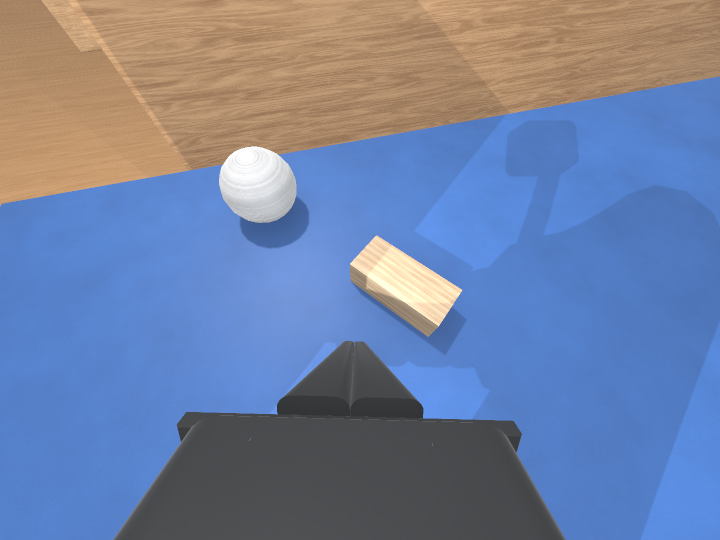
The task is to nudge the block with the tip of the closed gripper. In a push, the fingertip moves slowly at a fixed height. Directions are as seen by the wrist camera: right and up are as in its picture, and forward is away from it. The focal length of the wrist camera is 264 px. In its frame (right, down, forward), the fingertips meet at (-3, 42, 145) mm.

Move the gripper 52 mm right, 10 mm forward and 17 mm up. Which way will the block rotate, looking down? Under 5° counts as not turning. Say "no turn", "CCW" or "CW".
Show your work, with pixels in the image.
The push goes from (354, 346) to (443, 312).
In the image, it goes mostly right.
The center of mass is at (401, 285).
The push's line passes below the center of mass.
Pushing right, below the center of mass, turns it counterclockwise.
Answer: CCW

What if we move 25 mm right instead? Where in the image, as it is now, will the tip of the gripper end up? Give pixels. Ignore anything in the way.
(400, 346)

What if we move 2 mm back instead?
(354, 347)
